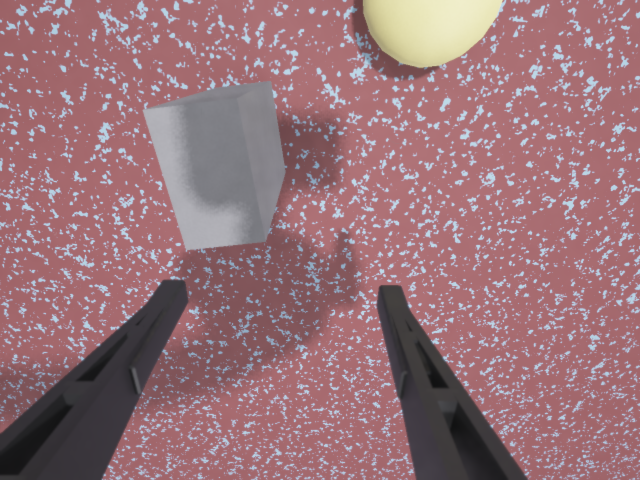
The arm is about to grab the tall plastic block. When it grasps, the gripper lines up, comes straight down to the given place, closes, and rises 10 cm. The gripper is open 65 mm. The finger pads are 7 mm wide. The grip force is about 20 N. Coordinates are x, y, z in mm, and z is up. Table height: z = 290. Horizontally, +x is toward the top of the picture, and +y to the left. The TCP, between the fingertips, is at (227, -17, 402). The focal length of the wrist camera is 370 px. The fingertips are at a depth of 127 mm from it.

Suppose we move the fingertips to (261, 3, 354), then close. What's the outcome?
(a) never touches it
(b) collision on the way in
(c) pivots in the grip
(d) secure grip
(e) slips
d

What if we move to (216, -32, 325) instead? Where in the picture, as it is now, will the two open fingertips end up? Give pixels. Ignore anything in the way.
(263, 226) and (383, 230)

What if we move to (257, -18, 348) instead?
(219, 163) and (367, 167)
